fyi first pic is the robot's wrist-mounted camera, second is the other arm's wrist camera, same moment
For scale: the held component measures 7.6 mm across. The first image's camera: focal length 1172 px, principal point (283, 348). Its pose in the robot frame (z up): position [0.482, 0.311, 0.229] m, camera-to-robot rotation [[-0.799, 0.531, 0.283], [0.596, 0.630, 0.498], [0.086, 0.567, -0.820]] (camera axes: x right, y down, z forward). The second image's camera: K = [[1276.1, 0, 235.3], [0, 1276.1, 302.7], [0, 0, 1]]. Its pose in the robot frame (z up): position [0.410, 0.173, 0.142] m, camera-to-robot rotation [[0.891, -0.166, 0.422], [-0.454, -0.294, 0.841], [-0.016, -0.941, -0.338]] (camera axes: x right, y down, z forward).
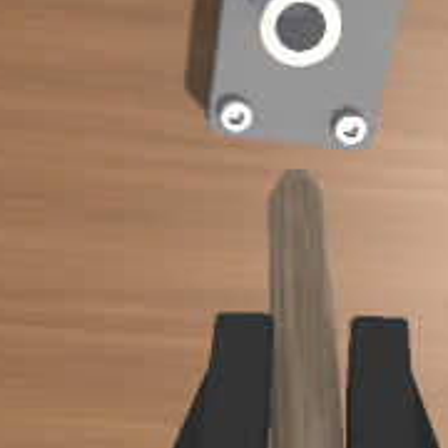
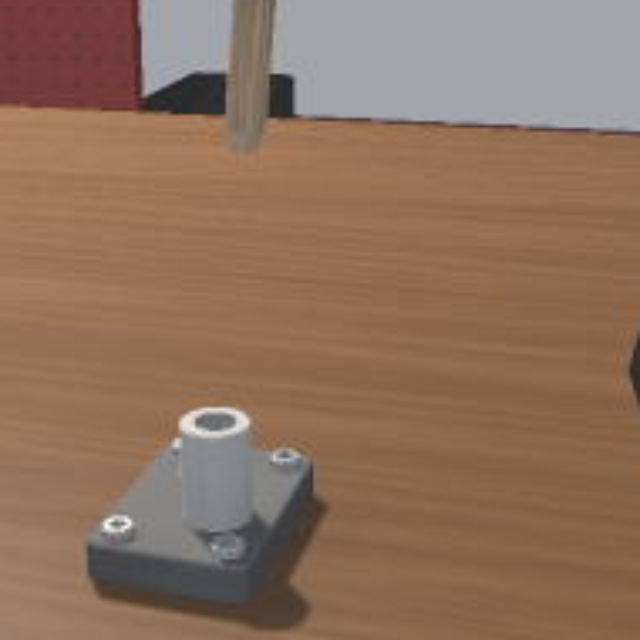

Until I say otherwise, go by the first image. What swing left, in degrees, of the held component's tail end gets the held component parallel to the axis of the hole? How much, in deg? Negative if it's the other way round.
-6
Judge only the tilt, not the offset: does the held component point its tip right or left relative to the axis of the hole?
right
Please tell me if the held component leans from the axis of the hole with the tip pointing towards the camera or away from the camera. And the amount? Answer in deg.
8° towards
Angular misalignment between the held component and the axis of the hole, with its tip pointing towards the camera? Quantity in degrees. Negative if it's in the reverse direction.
8
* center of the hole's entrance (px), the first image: (300, 27)
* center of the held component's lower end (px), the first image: (295, 183)
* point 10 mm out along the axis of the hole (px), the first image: (306, 48)
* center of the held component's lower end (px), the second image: (243, 152)
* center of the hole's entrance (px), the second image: (215, 421)
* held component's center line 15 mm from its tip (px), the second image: (249, 68)
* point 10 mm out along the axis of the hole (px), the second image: (214, 373)
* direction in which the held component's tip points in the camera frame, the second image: [-0.08, 0.98, 0.20]
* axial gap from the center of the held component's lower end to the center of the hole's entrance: 52.7 mm
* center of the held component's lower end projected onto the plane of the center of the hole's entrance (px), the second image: (246, 417)
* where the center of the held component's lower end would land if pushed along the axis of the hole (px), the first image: (266, 43)
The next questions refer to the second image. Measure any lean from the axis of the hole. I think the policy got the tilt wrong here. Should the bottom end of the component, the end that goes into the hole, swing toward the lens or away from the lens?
away
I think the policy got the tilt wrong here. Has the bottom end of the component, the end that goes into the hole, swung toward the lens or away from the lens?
toward
